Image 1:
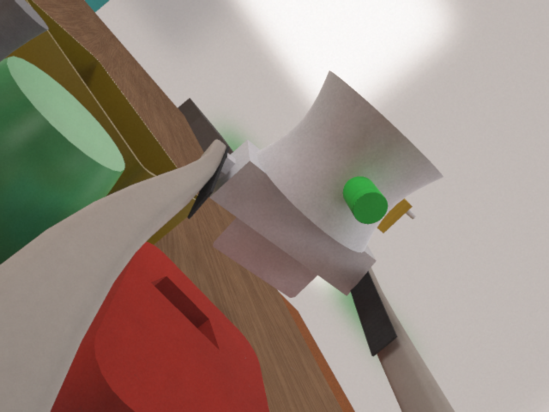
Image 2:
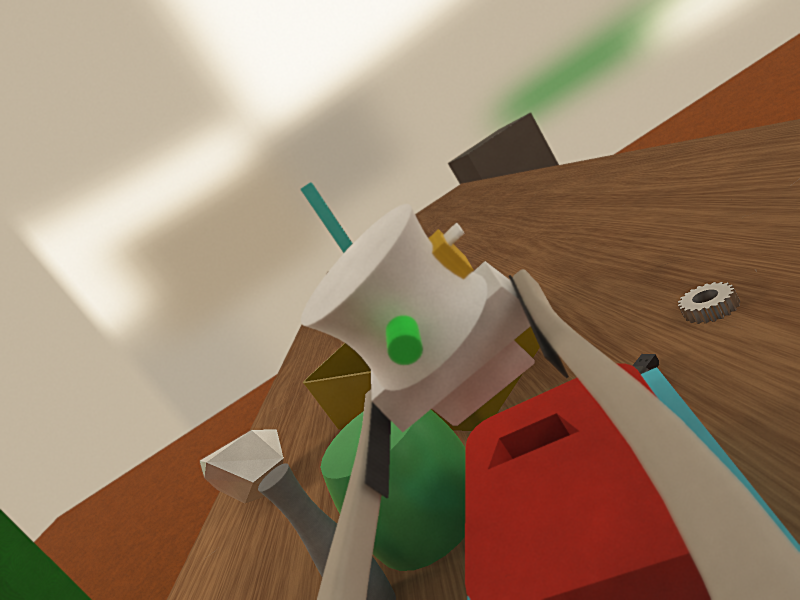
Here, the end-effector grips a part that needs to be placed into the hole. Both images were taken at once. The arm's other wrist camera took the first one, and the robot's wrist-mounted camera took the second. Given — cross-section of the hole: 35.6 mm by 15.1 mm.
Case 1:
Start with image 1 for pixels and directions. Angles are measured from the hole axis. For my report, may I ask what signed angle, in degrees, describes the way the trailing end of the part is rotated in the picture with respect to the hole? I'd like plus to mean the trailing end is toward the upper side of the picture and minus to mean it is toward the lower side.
+6°
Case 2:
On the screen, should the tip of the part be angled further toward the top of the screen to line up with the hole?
Yes
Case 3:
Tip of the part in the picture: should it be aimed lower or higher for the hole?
higher
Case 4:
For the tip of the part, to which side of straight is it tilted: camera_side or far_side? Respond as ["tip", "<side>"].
["tip", "far_side"]
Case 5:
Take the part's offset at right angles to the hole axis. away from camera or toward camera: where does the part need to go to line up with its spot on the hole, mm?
away from camera, 5.3 mm
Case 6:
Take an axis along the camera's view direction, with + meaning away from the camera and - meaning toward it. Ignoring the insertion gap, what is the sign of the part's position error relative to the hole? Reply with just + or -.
-
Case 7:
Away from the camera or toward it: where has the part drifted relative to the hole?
Toward it
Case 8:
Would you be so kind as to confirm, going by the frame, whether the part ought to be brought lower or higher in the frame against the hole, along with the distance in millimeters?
Higher, 1.9 mm
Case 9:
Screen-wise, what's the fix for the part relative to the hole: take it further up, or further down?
Take it further up on the screen.
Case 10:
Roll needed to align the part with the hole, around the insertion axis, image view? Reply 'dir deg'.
cw 6
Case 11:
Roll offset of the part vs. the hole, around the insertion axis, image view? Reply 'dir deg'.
ccw 6
